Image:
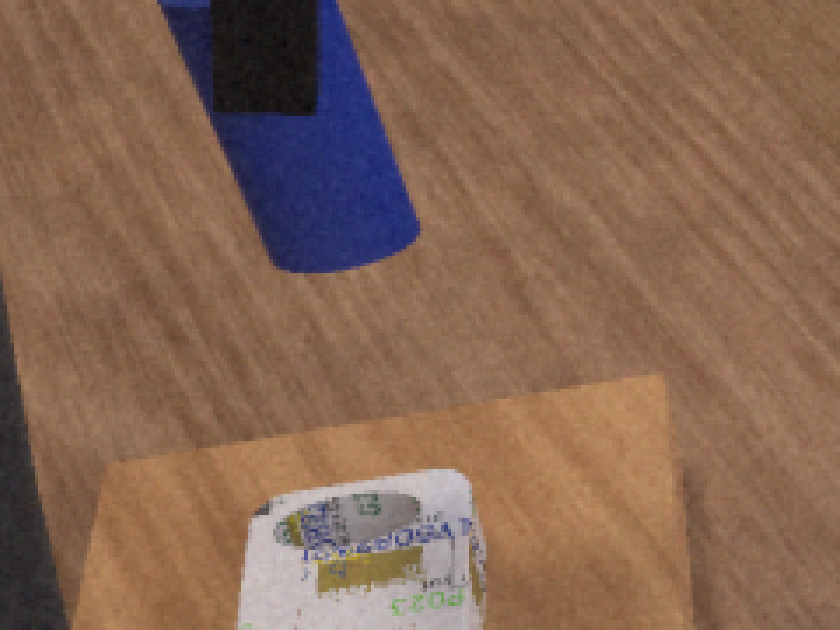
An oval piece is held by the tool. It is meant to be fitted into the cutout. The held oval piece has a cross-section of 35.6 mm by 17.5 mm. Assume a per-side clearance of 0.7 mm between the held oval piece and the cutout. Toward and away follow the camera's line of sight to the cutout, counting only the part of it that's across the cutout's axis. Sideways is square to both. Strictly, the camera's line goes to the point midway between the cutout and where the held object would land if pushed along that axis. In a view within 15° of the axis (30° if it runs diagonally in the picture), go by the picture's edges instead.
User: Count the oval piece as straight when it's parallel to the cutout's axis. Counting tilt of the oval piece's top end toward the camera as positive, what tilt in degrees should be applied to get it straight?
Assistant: -10°

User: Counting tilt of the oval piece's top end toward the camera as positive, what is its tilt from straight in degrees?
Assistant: 10°

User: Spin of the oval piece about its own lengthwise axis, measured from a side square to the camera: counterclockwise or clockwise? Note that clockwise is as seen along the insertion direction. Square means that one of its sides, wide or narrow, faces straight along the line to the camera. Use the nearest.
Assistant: Clockwise

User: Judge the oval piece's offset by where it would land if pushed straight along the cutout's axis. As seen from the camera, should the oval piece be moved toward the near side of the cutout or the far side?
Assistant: near

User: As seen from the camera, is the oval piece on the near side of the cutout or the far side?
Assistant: far

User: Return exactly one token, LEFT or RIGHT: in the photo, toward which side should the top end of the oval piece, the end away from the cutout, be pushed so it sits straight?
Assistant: RIGHT

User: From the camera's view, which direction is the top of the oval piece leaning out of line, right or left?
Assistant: Left

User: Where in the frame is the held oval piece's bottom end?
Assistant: (345, 242)

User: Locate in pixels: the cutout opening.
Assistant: (347, 519)

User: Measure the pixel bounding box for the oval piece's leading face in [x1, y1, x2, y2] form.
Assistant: [271, 212, 419, 273]

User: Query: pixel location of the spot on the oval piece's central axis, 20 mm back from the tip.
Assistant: (322, 184)

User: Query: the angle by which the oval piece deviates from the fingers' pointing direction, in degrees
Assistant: 23

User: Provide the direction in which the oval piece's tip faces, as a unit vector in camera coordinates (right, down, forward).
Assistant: [0.10, 0.72, 0.68]

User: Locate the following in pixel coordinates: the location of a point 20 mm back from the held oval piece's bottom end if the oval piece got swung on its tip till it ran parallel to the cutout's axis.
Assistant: (326, 173)

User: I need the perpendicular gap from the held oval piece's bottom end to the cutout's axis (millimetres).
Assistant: 18
